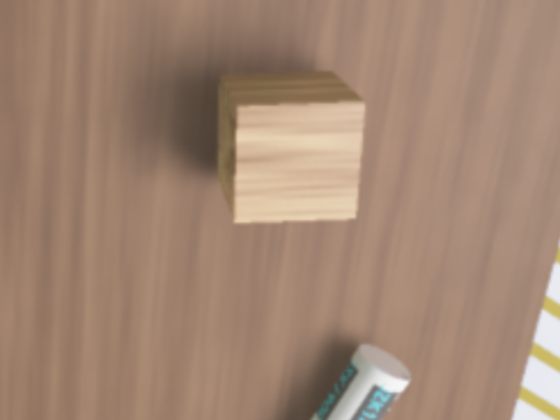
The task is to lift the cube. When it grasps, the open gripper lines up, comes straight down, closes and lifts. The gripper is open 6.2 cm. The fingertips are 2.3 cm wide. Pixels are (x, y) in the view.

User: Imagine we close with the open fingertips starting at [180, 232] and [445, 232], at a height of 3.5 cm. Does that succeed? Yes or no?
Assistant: No
